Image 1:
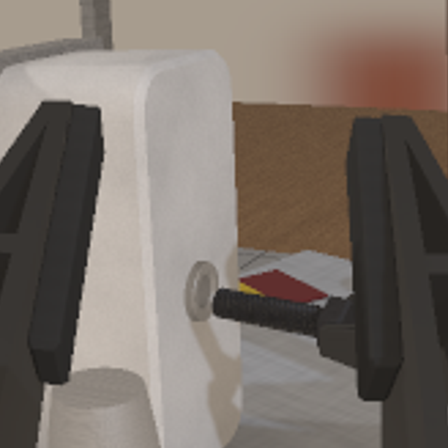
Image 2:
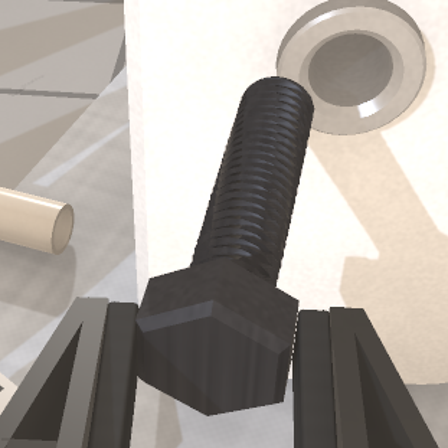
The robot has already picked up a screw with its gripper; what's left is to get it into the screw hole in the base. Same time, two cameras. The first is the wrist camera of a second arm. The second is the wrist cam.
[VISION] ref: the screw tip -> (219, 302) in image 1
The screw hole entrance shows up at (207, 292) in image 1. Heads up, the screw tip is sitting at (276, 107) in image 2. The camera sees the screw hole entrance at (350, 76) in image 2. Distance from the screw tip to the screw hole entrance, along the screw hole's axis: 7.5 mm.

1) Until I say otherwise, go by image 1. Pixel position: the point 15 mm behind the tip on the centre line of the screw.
(270, 312)

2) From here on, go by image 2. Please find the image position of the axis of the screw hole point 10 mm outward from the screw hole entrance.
(356, 130)

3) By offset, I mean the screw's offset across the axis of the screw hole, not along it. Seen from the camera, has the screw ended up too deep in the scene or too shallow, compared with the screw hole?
Too shallow

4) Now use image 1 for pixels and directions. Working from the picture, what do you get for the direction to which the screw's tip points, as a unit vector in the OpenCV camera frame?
[-0.79, -0.08, 0.61]

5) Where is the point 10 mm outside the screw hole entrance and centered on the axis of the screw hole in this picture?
(241, 296)

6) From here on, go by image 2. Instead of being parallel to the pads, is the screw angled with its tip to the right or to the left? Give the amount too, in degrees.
9 degrees right

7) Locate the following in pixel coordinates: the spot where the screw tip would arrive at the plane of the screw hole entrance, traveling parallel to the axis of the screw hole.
(276, 67)

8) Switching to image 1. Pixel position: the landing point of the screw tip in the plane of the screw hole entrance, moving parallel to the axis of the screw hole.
(193, 299)

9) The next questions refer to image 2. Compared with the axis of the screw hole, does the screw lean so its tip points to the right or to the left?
Right

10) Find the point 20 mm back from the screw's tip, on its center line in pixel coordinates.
(244, 232)

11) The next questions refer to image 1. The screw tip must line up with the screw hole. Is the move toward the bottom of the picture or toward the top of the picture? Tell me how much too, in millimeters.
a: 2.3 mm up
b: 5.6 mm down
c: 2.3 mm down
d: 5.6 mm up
a

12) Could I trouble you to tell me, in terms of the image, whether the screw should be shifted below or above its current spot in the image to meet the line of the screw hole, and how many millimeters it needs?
Above, 2.3 mm
